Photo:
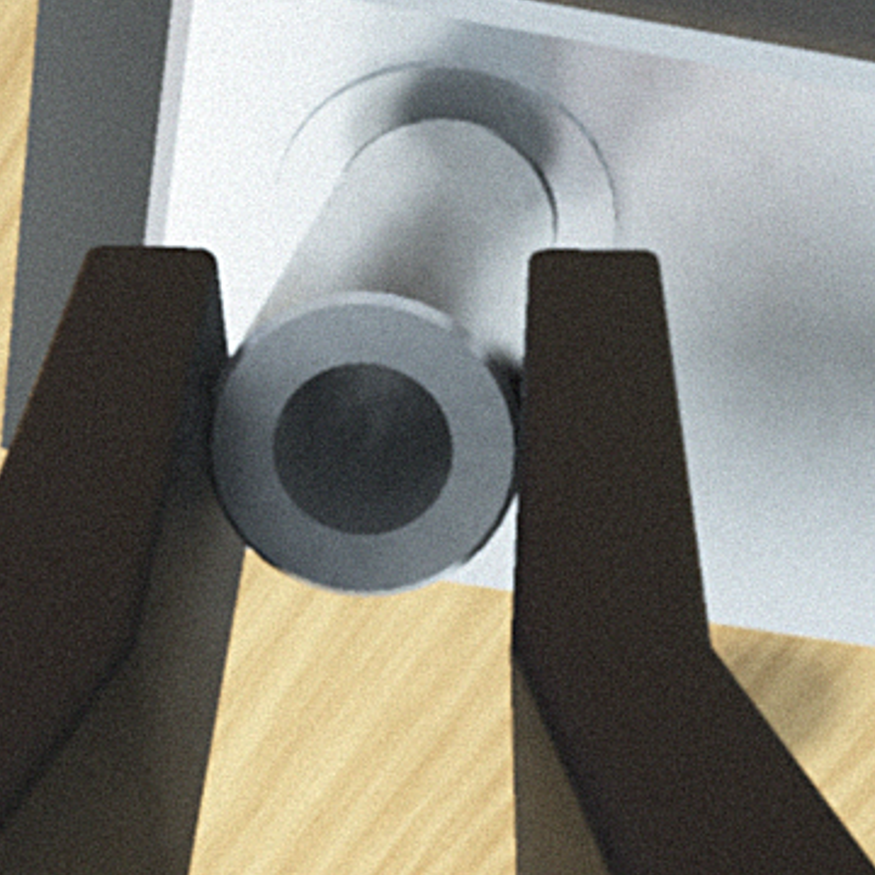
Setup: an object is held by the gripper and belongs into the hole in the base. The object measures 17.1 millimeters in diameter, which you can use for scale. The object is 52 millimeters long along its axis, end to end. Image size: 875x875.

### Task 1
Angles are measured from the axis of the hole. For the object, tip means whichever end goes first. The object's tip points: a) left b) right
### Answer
b

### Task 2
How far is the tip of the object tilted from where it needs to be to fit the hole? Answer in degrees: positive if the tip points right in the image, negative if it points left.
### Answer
+3°

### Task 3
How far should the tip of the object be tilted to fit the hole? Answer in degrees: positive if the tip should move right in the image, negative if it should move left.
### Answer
-3°

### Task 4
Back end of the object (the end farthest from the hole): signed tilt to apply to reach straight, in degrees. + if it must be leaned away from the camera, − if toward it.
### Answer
18°

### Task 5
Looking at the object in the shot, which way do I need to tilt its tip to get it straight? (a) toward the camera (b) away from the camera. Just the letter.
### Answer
a

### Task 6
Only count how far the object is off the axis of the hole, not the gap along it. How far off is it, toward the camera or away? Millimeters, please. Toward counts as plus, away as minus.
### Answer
+2.8 mm
